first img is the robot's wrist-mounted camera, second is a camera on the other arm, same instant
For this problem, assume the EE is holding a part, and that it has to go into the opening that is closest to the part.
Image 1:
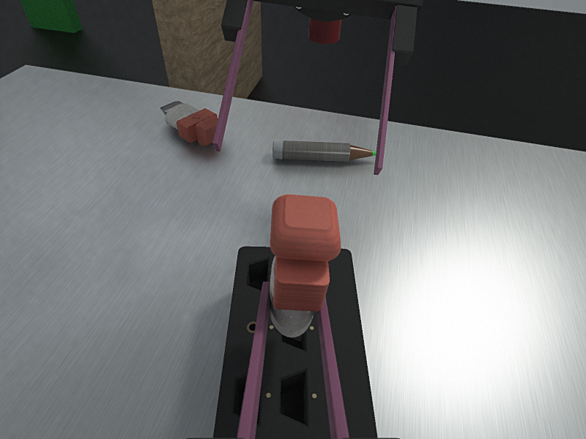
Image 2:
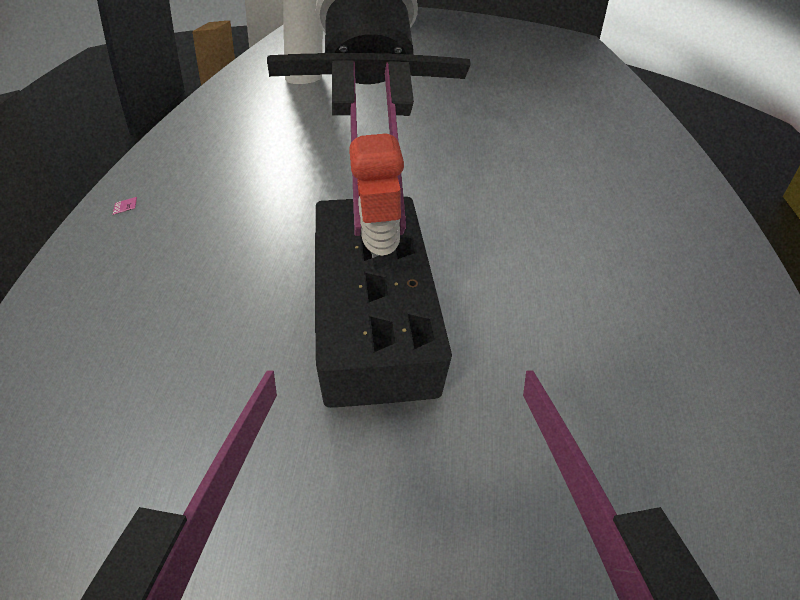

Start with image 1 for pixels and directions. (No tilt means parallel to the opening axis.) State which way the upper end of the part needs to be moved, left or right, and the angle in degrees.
Left, 3.9 degrees
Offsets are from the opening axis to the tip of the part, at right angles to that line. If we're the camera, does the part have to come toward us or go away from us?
away from us
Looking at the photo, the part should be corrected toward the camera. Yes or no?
No
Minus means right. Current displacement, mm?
3 mm
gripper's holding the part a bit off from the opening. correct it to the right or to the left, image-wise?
to the right
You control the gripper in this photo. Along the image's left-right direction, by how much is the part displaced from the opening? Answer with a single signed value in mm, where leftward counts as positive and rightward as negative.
+3 mm
